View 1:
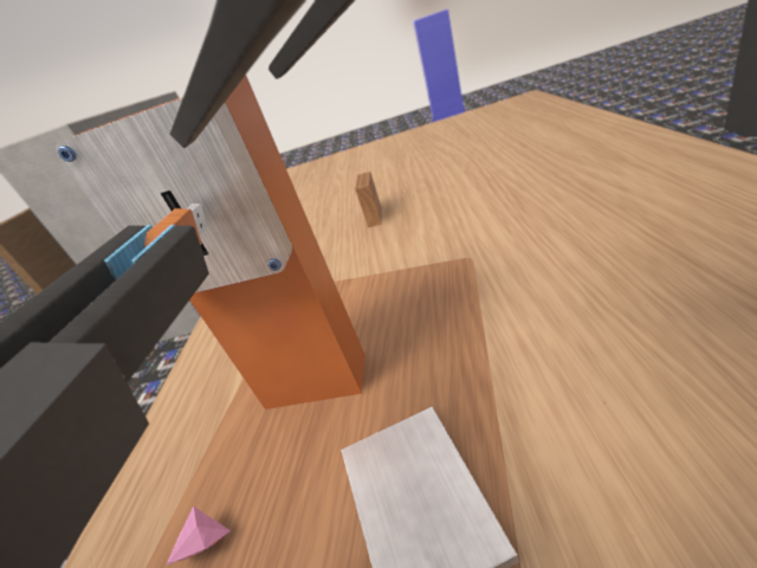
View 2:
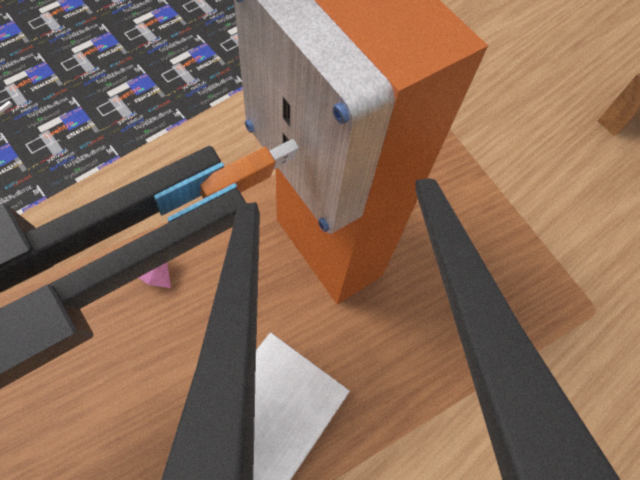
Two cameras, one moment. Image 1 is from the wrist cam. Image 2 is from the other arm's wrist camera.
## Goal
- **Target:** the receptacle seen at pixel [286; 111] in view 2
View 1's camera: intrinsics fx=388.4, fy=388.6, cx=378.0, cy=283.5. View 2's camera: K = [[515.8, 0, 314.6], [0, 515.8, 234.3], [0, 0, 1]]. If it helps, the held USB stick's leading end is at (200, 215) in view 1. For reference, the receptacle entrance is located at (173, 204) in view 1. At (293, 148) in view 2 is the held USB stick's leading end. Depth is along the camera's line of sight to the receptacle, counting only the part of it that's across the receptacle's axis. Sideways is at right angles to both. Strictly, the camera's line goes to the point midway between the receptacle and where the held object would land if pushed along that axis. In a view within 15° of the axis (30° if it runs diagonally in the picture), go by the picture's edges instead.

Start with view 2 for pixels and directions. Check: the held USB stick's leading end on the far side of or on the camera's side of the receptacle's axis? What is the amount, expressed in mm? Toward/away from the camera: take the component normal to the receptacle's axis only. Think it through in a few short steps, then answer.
View 2: tip at (293, 148), receptacle at (286, 111)
View 1: tip at (200, 215), receptacle at (173, 204)
Let g be the gap along the axis, d the offset away from view 2's camera, and s the offset downward in view 2
s ≈ 14.5 mm
In view 2 it looks 3.6 mm out along the axis: 0.94 g + 0.35 d - 0.01 s = 3.6
In view 1 it looks 10.9 mm across the axis (down is positive): 0.62 d + 0.78 s = 10.9
Solving: g = 4.2 mm, d = -0.7 mm
Answer: Camera's side, 0.7 mm
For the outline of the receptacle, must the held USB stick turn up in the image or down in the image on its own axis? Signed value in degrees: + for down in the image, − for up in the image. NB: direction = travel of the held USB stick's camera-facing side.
-15
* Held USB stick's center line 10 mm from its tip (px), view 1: (190, 224)
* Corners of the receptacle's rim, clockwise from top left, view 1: (160, 193), (170, 190), (185, 214), (175, 217)
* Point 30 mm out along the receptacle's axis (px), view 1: (138, 232)
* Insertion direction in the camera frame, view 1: [0.04, -0.56, 0.83]
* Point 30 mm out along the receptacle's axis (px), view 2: (221, 143)
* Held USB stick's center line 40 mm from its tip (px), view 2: (206, 193)
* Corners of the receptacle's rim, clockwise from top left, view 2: (283, 96), (290, 105), (289, 126), (283, 117)
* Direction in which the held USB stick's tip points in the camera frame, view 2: [0.83, -0.48, 0.29]
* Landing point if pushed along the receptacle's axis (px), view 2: (302, 144)
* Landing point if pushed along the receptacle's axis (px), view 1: (203, 211)
